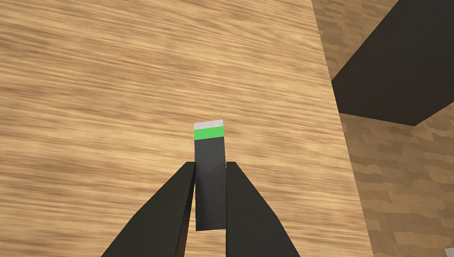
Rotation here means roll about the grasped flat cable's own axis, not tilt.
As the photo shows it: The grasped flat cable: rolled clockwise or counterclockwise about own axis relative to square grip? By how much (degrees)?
10° counterclockwise
